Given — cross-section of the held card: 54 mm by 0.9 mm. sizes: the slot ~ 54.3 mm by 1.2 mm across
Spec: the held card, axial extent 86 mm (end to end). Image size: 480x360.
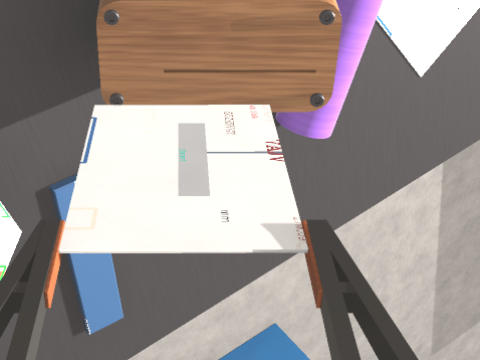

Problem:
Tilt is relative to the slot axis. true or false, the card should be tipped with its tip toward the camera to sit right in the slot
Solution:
true

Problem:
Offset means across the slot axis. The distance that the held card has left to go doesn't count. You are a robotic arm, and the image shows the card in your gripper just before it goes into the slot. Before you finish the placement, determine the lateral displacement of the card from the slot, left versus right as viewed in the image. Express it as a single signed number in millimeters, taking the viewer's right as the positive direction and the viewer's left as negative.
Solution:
-20 mm

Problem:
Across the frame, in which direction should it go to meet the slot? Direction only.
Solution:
right

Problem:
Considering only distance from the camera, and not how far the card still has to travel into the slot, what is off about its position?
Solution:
It is too close to the camera

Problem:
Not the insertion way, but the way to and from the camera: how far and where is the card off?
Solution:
12 mm too close to the camera
